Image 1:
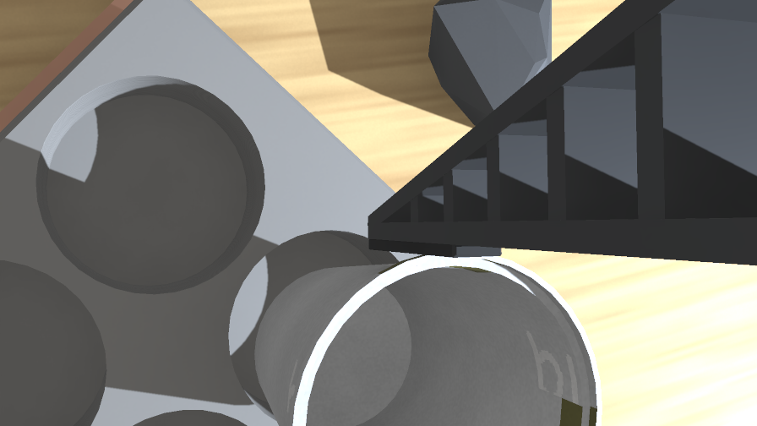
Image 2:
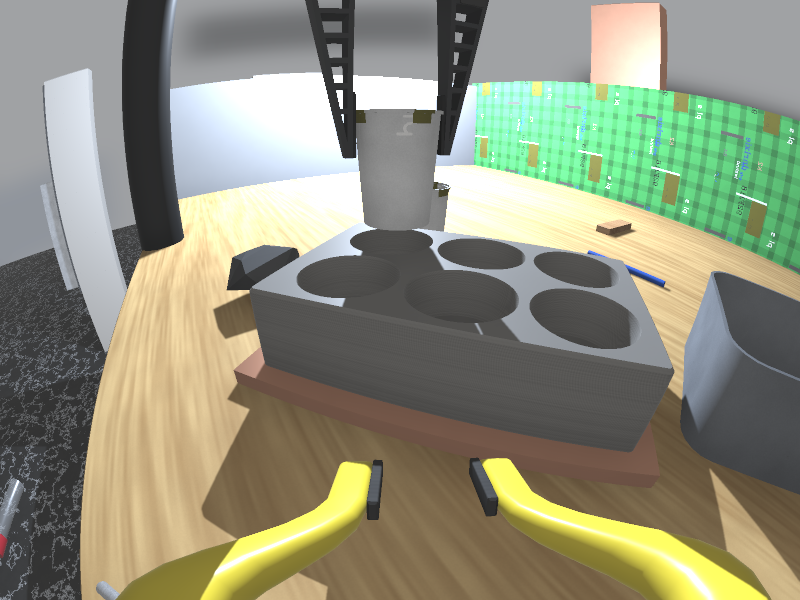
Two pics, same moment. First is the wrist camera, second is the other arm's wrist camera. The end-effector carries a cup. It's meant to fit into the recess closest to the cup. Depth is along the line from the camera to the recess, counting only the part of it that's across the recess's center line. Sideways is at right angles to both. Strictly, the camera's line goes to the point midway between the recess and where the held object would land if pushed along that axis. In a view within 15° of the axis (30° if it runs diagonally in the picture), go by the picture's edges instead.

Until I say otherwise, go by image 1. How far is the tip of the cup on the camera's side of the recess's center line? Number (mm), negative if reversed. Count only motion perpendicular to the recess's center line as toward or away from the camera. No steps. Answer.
+0.5
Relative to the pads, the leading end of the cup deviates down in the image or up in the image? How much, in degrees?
0°
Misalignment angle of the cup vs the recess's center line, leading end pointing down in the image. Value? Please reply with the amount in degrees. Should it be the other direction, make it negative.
0
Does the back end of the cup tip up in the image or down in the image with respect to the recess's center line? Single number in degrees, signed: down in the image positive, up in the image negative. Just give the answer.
0
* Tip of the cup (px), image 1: (337, 349)
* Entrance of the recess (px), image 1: (330, 330)
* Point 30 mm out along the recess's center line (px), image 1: (367, 348)
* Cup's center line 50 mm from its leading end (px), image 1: (413, 394)
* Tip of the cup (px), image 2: (396, 220)
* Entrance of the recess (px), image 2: (391, 239)
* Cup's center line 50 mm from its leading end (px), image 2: (397, 141)
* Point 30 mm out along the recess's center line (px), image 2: (391, 194)
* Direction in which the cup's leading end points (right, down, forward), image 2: [-0.01, 0.88, 0.48]
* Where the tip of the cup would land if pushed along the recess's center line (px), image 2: (396, 240)
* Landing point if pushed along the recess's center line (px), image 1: (322, 341)
